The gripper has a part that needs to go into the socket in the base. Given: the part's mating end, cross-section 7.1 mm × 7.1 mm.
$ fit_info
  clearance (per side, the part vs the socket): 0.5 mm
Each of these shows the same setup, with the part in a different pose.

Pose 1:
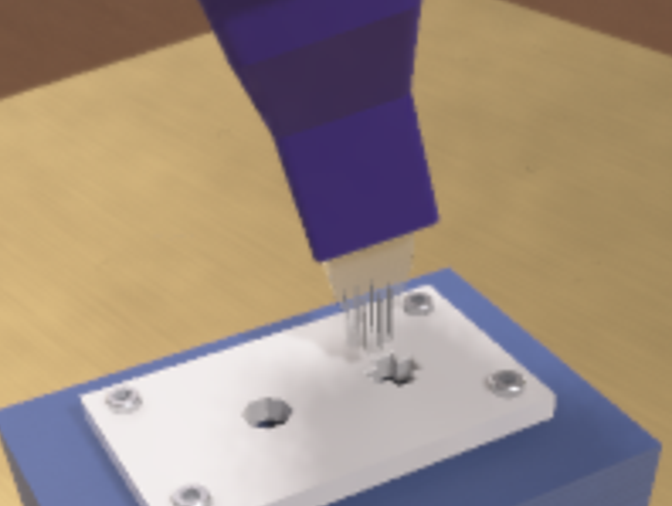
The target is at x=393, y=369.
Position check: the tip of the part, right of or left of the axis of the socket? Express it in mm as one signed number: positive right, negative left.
-4.1

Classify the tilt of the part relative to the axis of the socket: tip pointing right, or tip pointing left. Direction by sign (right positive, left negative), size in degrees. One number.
0

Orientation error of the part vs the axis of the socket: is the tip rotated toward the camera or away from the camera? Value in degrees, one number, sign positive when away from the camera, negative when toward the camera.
0

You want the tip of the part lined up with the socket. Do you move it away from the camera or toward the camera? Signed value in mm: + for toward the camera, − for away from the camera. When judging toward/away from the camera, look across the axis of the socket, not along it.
+1.8
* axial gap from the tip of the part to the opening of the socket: 4.2 mm

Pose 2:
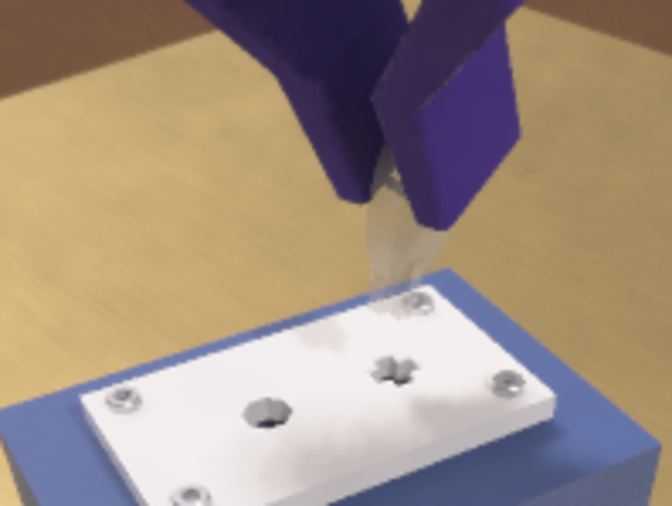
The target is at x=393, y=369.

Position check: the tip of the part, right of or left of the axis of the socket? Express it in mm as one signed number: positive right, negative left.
-0.7

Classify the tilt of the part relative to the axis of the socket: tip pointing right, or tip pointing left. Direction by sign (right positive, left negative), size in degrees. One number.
-13

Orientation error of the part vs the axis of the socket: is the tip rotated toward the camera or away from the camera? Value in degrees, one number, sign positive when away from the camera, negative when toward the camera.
-1

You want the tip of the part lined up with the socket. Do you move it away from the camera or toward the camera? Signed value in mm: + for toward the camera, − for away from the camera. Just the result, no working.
-5.3
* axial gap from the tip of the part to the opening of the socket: 14.9 mm

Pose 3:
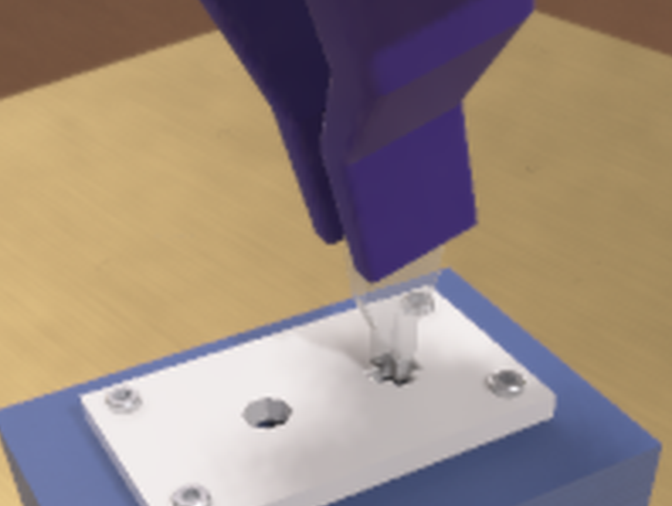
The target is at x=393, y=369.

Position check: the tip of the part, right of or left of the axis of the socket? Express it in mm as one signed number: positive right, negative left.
0.0

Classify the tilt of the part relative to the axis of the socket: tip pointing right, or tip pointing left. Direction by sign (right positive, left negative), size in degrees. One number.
0

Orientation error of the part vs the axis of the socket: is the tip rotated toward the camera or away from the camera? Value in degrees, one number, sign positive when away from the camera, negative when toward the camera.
0

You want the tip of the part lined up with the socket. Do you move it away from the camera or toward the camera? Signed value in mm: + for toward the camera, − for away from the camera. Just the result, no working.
0.0
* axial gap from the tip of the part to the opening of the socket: 2.8 mm

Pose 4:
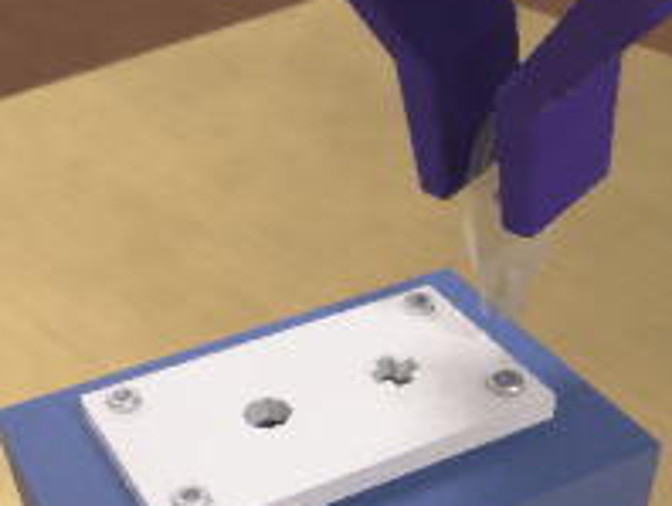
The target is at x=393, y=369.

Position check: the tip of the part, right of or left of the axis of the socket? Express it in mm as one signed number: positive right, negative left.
+17.3

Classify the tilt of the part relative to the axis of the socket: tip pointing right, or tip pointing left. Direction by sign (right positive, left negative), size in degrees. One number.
0

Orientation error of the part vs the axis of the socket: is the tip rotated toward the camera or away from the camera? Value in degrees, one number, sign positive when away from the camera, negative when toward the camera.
0

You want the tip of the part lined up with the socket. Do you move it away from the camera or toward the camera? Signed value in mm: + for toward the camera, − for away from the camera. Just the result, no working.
+6.7
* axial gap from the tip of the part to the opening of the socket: 6.9 mm

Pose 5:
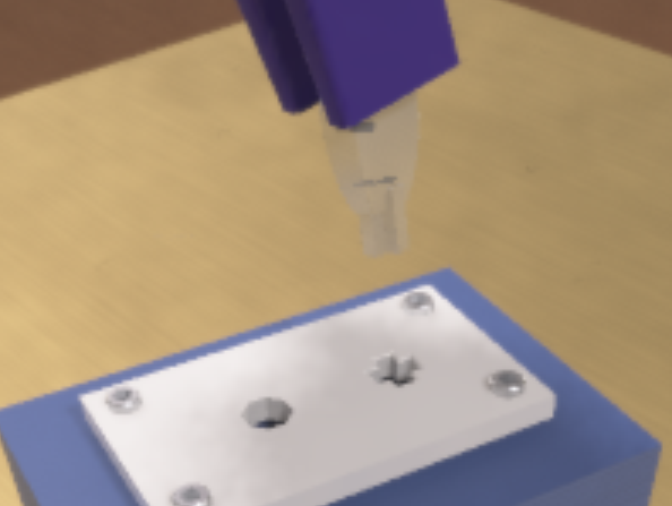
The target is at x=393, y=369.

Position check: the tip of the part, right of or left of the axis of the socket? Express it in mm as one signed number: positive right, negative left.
-1.1

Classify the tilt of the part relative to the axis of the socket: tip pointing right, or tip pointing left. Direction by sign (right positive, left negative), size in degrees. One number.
+6

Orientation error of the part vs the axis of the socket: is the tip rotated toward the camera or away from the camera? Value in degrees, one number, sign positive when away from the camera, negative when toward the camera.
-11

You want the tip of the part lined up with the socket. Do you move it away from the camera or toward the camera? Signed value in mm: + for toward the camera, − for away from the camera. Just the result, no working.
-1.0
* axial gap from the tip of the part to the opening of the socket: 21.9 mm

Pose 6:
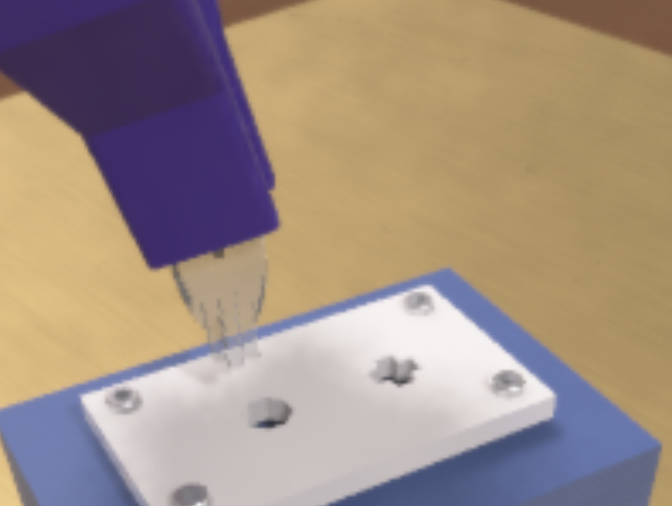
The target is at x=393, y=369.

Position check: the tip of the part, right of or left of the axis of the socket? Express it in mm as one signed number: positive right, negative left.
-24.8

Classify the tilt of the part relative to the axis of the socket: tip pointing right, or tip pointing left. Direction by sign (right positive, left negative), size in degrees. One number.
+2

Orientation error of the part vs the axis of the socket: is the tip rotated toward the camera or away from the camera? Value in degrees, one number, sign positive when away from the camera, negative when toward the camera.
0

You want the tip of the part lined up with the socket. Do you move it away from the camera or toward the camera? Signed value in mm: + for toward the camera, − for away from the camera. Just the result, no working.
-5.0
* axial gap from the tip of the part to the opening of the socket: 7.6 mm

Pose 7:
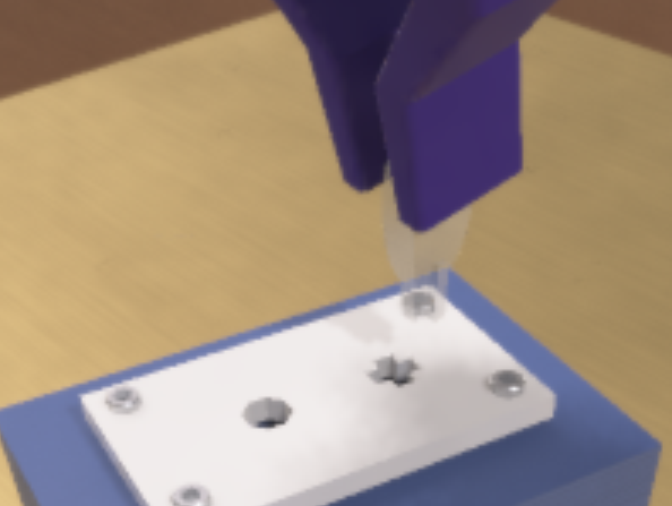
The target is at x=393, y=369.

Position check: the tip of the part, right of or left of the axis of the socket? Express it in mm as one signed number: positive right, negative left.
+4.5

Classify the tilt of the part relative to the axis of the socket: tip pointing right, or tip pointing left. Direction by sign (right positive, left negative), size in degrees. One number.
-2

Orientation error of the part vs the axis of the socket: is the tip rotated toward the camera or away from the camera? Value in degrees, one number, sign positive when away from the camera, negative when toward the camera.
0

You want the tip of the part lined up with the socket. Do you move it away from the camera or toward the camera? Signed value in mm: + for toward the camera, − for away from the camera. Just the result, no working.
+1.0
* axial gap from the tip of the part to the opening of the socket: 10.3 mm
